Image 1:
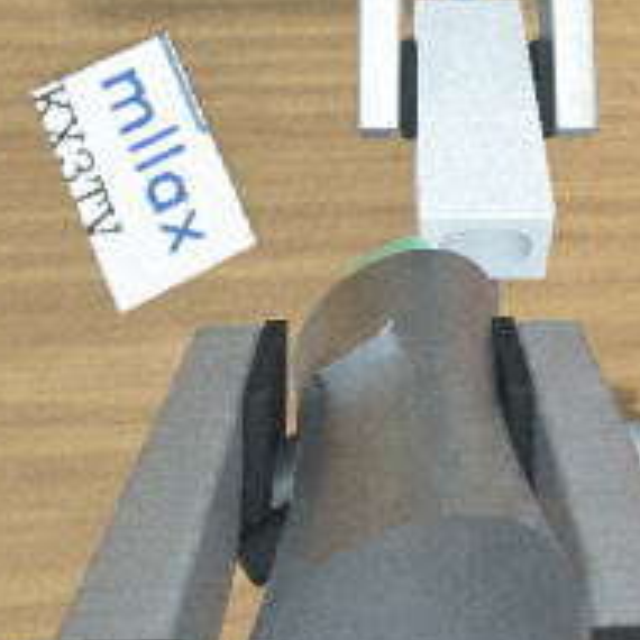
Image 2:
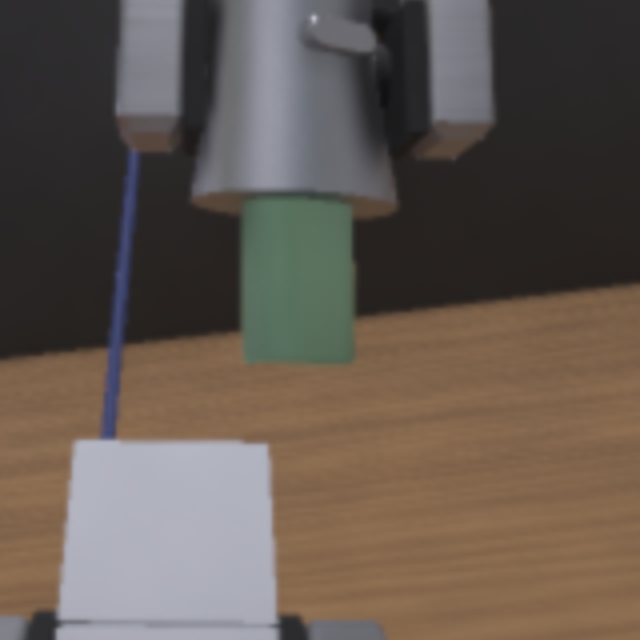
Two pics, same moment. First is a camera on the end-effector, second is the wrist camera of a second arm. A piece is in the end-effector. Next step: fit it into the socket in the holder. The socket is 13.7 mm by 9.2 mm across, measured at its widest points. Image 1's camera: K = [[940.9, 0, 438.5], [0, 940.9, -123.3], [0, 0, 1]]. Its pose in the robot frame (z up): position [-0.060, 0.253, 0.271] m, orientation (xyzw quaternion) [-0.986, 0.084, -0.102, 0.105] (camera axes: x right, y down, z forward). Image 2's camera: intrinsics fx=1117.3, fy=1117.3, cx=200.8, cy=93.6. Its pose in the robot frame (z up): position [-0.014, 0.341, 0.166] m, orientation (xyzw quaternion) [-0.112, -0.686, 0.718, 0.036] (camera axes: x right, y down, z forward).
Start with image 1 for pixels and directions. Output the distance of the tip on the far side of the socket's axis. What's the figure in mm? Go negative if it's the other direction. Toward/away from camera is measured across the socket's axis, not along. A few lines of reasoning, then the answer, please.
Image 1: tip at x=392, y=274, socket at x=484, y=249
Image 2: tip at x=299, y=364, socket at x=170, y=478
Let g be the gap along the axis, d the offset away from image 1's camera, and s the offset to the right in image 1
s ≈ -12.7 mm
In image 1 it looks 2.1 mm out along the axis: 0.82 g + 0.57 d + 0.03 s = 2.1
In image 2 it looks 11.5 mm out along the axis: 0.87 g - 0.49 d + 0.03 s = 11.5
Solving: g = 8.9 mm, d = -8.4 mm
Final answer: -8.4
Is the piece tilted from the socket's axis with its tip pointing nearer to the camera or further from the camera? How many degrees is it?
33 deg further
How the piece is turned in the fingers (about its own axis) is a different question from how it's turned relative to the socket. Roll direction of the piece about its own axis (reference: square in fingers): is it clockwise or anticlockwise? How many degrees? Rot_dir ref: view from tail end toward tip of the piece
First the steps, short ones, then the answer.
Across its tip, its midline runs from x=353, y=298 to x=431, y=249
Square in the fingers, that would run from x=346, y=274 to x=437, y=273
So it's rolled about 31° anticlockwise
Final answer: 31 deg anticlockwise
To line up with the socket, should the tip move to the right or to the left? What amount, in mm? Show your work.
Tip at x=392, y=274, socket at x=484, y=249
Gap along the axis ≈ 8.9 mm
Pushed straight in, it lands at x=392, y=216
Its miss has a component of 90.1 px to the left
Scale that way ≈ 7.08 px/mm
Offset = 90.1 / 7.08 = 12.7 mm
Final answer: 12.7 mm right
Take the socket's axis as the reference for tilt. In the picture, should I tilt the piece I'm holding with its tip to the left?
No
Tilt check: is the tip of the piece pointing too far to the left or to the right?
left
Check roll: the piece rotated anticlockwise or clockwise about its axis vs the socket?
Anticlockwise
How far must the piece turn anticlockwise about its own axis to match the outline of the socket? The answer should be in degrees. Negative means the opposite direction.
-31
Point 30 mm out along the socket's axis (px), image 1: x=504, y=474
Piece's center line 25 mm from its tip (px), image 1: x=396, y=374
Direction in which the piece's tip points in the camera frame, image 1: [-0.06, 0.00, 1.00]
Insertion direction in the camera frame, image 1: [-0.04, -0.55, 0.83]
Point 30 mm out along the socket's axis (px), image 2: x=175, y=254
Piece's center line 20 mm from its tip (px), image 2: x=296, y=176
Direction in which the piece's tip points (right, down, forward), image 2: [0.00, 0.97, -0.26]
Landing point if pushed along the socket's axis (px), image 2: x=305, y=439
